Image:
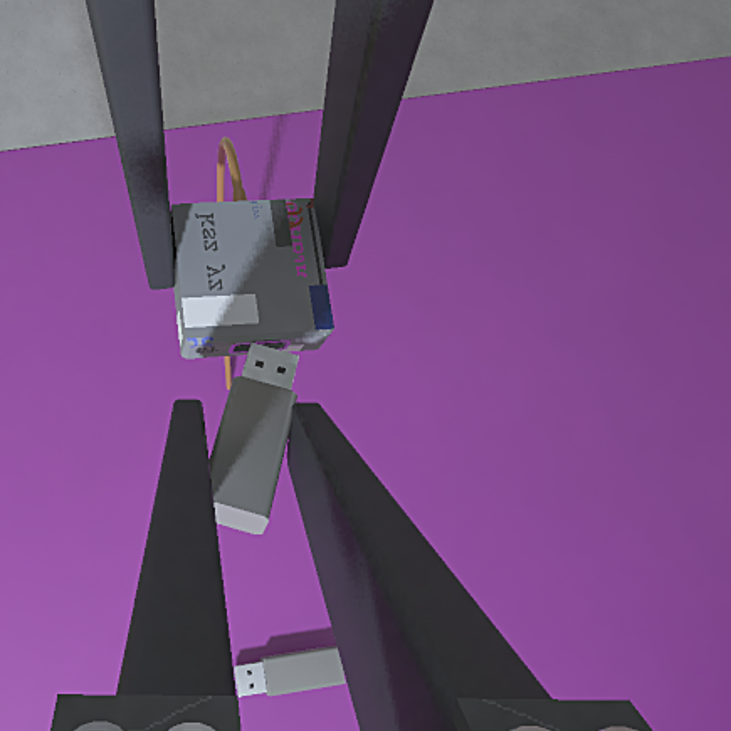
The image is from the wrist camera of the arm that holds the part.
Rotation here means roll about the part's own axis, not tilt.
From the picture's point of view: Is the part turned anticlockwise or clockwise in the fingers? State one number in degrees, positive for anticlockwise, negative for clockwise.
-4
